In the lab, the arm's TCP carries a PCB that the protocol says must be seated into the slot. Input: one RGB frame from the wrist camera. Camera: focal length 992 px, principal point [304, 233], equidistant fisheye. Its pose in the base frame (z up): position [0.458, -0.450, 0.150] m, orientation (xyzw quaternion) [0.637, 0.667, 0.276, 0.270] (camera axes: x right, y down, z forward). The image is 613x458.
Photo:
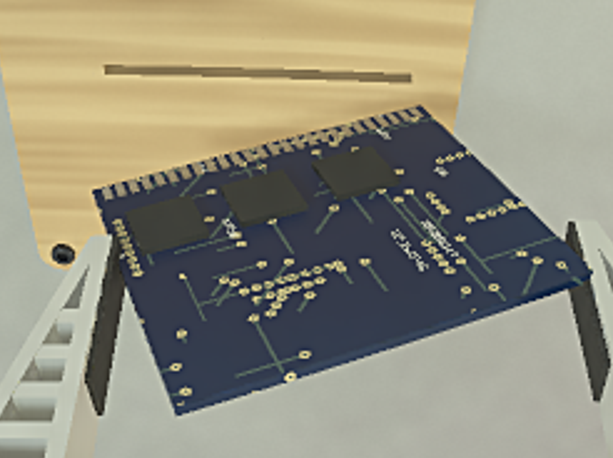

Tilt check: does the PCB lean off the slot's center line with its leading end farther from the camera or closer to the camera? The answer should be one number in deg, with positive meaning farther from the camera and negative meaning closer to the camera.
14
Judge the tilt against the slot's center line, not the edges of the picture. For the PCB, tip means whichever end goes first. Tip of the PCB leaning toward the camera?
No
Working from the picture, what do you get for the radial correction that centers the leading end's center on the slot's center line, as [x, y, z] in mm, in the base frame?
[3.3, -1.8, 0.0]
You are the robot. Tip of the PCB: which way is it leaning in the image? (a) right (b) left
b
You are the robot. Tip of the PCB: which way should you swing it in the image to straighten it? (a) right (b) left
a
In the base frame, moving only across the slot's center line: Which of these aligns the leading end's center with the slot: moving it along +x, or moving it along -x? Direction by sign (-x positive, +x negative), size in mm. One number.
-3
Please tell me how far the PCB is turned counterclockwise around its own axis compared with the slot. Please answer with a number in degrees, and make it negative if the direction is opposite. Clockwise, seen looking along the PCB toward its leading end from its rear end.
5
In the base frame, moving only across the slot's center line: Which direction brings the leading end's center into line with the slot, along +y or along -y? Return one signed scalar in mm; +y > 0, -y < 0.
-2
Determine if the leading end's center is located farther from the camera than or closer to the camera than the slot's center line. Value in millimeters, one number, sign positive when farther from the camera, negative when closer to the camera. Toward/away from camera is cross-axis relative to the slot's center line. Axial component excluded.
-3
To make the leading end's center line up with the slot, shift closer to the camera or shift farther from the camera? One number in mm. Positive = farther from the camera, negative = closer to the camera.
3
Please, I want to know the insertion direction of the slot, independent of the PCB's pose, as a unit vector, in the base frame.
[0.00, 0.00, -1.00]
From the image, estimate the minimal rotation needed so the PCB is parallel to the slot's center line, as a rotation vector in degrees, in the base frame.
[21, 12, 0]
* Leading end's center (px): [262, 148]
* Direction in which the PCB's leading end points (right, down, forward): [-0.35, -0.52, 0.78]
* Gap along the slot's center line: 24 mm
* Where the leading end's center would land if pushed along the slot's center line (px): [268, 58]
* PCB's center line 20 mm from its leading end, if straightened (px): [256, 242]
